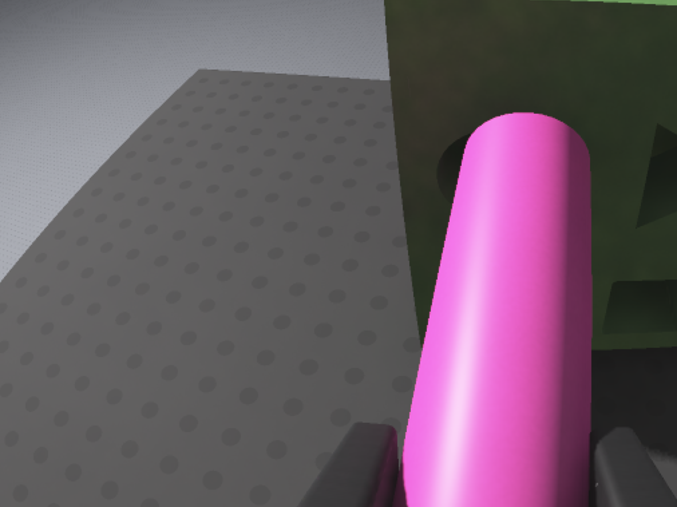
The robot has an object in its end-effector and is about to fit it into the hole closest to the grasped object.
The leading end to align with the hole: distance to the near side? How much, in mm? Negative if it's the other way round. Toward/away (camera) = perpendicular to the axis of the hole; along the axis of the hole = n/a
-10.9
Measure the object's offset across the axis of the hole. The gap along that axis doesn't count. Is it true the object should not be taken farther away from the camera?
No
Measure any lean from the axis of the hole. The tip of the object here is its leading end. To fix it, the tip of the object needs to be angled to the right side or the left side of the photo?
It needs to be angled to the left side.
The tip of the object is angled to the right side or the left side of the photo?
It is angled to the right side.
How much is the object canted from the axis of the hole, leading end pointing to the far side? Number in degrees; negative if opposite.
-6.1
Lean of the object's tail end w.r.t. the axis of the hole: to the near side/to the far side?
Far side
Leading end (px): [526, 162]
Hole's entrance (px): [494, 177]
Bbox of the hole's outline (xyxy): [436, 129, 552, 220]
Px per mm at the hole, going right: 4.7
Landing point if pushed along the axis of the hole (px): [525, 134]
